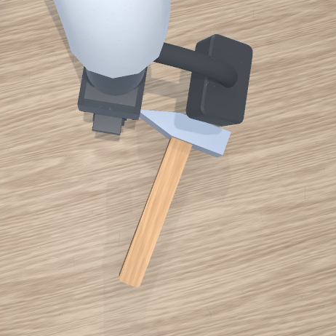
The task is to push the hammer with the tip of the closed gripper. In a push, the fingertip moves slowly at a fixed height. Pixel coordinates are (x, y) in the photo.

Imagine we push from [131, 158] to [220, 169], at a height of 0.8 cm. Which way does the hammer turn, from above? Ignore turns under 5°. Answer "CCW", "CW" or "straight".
CCW
